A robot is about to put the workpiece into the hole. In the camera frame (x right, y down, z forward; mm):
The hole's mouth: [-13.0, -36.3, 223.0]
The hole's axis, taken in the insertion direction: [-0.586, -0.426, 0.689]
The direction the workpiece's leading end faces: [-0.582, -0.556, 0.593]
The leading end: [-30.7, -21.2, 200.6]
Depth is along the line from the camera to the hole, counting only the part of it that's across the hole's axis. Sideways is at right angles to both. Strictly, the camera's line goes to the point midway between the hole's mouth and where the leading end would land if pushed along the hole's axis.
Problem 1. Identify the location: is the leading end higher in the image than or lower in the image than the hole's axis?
Lower

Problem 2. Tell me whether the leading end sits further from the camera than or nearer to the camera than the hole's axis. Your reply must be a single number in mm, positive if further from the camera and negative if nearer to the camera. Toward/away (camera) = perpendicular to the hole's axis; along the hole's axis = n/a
-21.8

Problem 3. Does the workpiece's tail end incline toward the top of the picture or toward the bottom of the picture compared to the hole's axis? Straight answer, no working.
Down

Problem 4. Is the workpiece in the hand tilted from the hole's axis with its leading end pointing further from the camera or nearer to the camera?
Nearer
